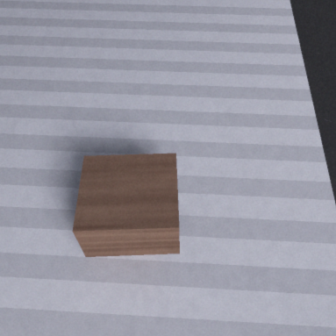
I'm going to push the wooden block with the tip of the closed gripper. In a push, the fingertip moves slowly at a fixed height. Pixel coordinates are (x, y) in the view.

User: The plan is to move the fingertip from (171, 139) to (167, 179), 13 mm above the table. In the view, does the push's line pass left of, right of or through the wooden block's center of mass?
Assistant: Right of it

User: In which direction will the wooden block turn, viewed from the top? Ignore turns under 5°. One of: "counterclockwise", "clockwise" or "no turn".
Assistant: clockwise
